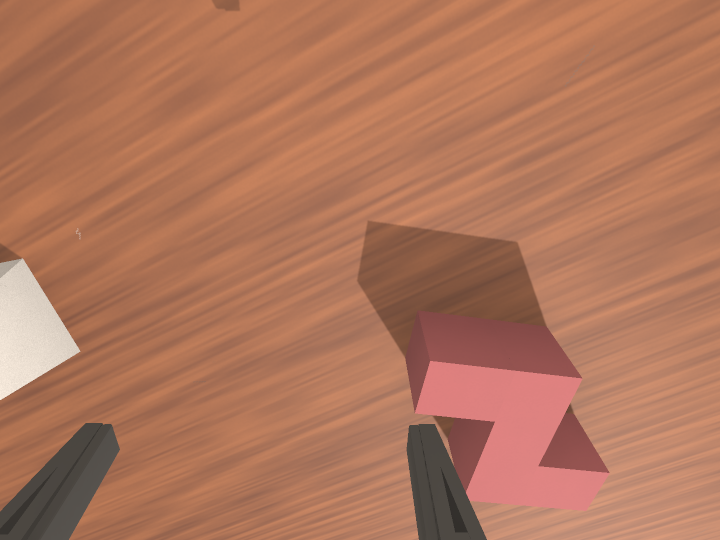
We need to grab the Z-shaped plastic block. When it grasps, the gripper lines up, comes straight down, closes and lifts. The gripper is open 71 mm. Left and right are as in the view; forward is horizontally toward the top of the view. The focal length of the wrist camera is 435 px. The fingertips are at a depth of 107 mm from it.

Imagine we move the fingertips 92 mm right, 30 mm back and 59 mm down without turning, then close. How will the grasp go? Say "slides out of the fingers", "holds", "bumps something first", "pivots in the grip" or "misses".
bumps something first

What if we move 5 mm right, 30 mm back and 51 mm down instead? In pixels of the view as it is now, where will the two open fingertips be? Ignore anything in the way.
(213, 385) and (400, 386)

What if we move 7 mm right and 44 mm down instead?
(200, 329) and (412, 331)

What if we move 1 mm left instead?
(112, 436) and (403, 436)

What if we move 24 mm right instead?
(216, 434) and (503, 435)
